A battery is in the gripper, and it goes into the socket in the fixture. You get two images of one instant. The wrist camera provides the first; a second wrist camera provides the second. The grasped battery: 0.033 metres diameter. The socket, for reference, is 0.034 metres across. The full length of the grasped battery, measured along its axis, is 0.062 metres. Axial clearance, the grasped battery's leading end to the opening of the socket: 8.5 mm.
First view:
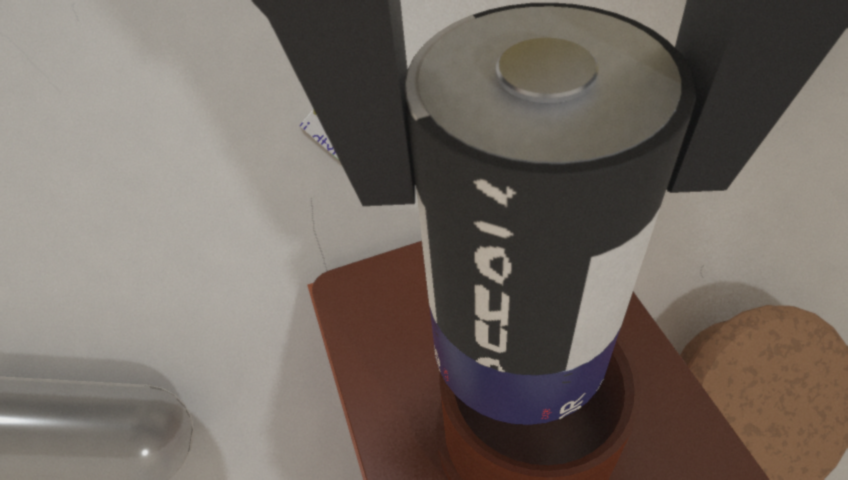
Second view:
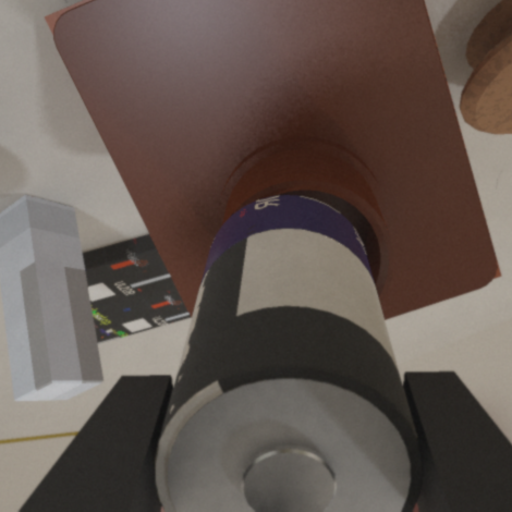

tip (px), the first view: (519, 342)
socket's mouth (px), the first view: (538, 377)
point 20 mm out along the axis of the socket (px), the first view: (546, 323)
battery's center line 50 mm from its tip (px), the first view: (539, 146)
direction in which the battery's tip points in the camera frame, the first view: [0.07, 0.64, 0.77]
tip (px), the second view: (287, 270)
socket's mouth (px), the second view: (304, 265)
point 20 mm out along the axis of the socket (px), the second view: (307, 308)
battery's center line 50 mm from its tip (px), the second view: (288, 424)
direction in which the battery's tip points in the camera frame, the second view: [0.00, -0.39, 0.92]
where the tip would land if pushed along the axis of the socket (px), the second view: (287, 253)
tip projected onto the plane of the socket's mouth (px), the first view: (517, 364)
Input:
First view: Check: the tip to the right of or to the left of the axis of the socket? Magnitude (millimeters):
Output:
left, 4 mm
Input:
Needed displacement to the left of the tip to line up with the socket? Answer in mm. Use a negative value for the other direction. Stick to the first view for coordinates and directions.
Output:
-4
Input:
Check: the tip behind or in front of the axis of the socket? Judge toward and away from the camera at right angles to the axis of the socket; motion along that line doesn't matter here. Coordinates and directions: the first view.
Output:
behind
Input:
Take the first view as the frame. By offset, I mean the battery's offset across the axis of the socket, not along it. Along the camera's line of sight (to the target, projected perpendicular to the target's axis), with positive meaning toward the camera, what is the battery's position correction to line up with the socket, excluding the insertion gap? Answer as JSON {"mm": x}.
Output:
{"mm": 2}
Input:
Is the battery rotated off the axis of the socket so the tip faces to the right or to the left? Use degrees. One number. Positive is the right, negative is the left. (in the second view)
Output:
0.0
